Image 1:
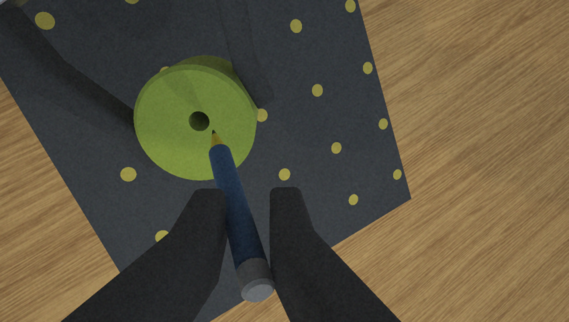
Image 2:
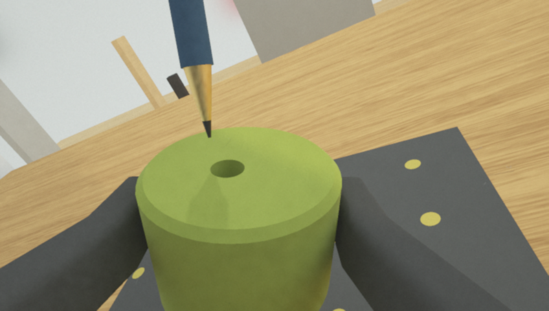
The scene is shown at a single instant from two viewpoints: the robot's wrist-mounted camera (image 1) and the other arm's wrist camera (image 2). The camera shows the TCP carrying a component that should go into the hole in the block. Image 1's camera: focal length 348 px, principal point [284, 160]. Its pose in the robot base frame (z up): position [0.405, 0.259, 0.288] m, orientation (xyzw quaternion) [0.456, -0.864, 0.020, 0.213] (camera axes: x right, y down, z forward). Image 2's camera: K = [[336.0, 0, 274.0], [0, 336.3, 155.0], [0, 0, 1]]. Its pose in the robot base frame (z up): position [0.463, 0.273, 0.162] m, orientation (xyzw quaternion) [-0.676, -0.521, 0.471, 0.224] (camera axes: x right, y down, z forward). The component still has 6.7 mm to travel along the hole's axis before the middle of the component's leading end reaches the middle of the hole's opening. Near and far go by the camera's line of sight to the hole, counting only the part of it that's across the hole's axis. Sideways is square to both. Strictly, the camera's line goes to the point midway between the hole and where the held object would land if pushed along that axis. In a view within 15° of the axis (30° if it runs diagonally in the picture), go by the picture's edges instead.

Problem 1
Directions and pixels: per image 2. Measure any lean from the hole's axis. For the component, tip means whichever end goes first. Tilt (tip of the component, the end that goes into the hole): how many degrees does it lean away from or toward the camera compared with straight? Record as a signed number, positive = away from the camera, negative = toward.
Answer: -19°

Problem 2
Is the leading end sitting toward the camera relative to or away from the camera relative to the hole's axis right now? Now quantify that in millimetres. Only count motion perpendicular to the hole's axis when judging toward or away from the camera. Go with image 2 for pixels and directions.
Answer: 7 mm away

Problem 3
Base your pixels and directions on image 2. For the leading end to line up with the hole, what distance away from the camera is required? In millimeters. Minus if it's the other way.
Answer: -7

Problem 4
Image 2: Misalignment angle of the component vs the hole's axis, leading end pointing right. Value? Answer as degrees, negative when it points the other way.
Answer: 5
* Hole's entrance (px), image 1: [199, 121]
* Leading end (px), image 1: [213, 130]
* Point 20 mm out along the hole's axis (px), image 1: [189, 134]
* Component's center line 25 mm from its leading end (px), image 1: [221, 160]
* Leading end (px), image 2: [209, 137]
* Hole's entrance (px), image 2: [227, 168]
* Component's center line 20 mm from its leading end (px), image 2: [197, 65]
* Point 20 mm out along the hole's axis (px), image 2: [222, 100]
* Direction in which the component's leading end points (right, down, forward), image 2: [0.13, 0.97, 0.20]
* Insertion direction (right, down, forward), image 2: [-0.01, 0.87, 0.49]
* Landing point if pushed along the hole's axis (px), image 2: [211, 158]
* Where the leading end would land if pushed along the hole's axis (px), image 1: [215, 126]
